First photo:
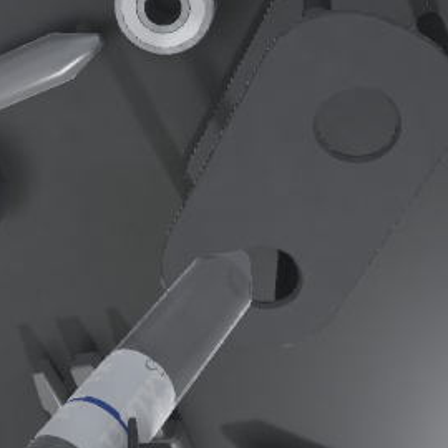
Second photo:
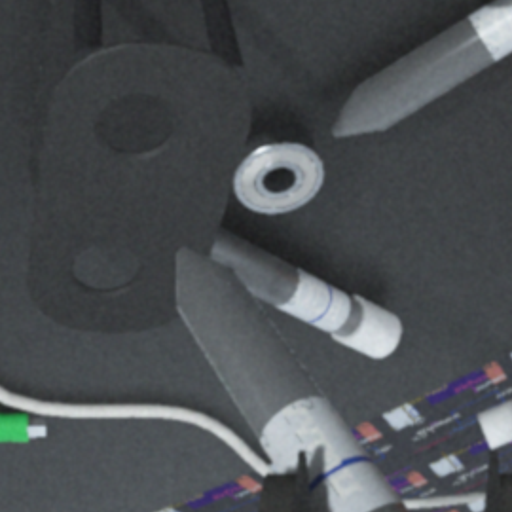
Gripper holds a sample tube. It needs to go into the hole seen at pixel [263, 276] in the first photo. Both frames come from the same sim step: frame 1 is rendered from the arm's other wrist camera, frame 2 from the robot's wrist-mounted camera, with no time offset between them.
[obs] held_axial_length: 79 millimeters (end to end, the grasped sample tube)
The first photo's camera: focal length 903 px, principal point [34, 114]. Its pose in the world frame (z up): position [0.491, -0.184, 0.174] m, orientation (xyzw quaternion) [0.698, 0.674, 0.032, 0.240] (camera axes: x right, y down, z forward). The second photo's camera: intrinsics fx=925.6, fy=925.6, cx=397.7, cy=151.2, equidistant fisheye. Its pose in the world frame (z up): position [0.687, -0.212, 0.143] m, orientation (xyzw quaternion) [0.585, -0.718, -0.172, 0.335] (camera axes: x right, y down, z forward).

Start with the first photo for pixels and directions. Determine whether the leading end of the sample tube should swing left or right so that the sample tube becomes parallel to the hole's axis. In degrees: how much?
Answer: left, 17°
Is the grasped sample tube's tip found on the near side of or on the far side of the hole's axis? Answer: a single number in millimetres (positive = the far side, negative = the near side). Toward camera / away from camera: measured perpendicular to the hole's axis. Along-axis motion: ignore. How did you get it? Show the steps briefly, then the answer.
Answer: The first photo: leading end at [242, 258], hole at [263, 276]
The second photo: leading end at [183, 253], hole at [136, 126]
Let g be the gap along the axis, d the offset away from the first photo's camera, and s the offset to the right in the first photo
s ≈ -4.2 mm
In the first photo it looks -2.7 mm out along the axis: 0.53 g + 0.85 d + 0.02 s = -2.7
In the second photo it looks 21.8 mm out along the axis: 0.62 g - 0.78 d + 0.07 s = 21.8
Solving: g = 17.8 mm, d = -14.2 mm
Final answer: -14.2
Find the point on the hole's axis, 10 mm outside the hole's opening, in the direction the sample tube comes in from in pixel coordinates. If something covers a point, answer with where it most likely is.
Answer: [260, 305]
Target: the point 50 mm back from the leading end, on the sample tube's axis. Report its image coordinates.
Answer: [99, 432]
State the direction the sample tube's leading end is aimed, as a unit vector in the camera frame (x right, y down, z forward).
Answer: [0.55, -0.33, 0.77]
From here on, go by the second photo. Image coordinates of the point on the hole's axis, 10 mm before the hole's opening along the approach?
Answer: [140, 165]
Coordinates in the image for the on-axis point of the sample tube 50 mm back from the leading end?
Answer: [335, 481]
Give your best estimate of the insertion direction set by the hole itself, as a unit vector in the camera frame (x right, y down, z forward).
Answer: [-0.28, -0.64, 0.72]
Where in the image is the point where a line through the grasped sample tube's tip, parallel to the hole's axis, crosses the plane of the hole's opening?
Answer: [172, 183]
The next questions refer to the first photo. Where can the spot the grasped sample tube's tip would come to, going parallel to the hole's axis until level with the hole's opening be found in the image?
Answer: [249, 209]
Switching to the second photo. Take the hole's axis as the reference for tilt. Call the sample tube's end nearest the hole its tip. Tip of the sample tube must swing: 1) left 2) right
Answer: 2
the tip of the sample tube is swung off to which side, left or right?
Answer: left
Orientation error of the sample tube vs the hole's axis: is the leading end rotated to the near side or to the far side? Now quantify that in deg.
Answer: far side, 2°
